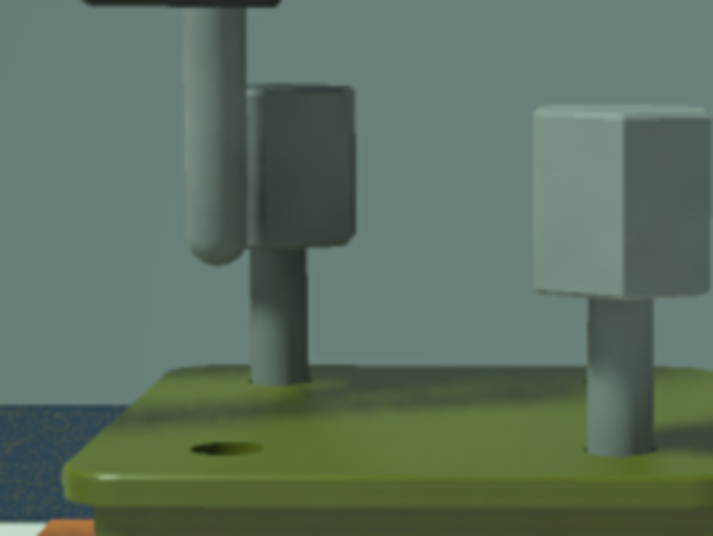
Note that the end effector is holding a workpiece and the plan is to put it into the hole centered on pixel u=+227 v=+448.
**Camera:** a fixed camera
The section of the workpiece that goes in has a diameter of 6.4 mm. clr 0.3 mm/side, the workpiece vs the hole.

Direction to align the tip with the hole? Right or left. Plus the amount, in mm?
Right, 0.5 mm
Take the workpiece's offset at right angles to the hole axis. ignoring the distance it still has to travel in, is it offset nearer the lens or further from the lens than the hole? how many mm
further from the lens, 26.9 mm
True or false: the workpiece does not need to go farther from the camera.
True
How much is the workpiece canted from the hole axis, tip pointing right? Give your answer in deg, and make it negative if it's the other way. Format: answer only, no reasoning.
0
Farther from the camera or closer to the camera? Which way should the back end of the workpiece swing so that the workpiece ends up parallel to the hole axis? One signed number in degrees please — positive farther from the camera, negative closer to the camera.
3
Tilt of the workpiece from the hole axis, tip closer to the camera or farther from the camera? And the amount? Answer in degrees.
Farther, 3°
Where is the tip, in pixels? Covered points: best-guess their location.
(218, 265)
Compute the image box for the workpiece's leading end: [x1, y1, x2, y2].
[203, 262, 232, 267]
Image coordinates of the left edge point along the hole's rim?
(189, 449)
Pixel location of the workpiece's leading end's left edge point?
(203, 265)
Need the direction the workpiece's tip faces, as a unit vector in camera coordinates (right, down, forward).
[-0.03, 0.98, 0.21]
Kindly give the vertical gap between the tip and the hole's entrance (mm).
14.7 mm
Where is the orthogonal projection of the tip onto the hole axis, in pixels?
(224, 297)
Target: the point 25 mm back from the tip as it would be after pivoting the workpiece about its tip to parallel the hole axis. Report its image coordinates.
(212, 27)
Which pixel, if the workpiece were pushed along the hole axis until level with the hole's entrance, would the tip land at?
(220, 401)
